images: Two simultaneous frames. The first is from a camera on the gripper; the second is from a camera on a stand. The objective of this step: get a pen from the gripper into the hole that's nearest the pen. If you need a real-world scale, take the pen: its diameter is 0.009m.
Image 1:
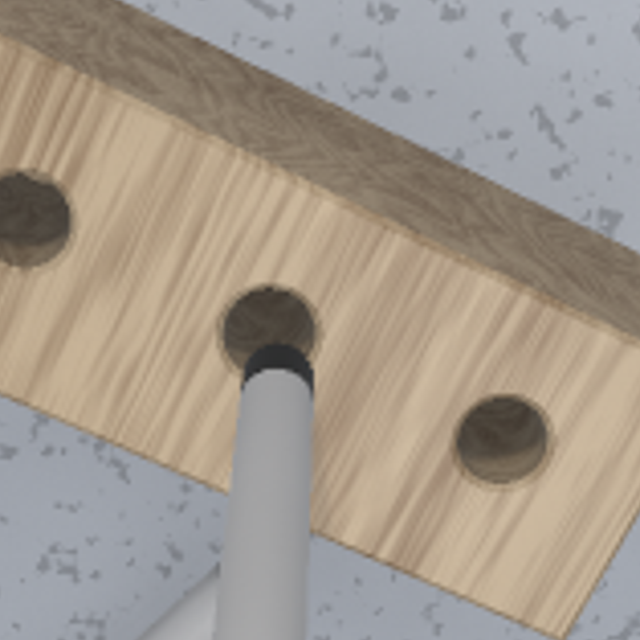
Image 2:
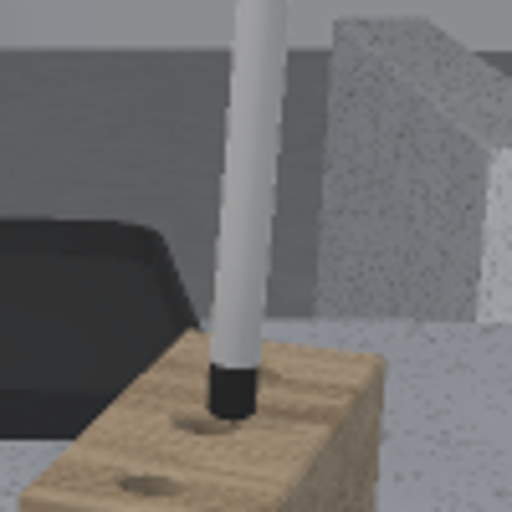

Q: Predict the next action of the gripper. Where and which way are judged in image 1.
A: Tilt the pen's tail end 3° to the right, pivoting on its leading end. Shift the pen 4.7 mm nearer to the camera. Then slide it straight in.
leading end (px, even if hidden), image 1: (278, 375)
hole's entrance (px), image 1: (269, 336)
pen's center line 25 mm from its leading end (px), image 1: (273, 448)
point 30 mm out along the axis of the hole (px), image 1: (274, 417)
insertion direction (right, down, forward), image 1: [-0.02, -0.45, 0.89]
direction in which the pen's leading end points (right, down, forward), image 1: [0.03, -0.46, 0.89]
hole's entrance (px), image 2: (205, 422)
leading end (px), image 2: (230, 414)
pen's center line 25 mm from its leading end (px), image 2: (240, 283)
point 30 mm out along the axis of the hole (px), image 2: (213, 263)
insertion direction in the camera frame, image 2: [0.00, 0.96, 0.28]
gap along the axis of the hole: 1.2 mm
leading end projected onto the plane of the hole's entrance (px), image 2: (230, 420)
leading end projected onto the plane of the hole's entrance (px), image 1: (278, 372)
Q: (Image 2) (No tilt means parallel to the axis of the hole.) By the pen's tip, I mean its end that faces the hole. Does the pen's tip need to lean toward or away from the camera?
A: It needs to lean toward the camera.
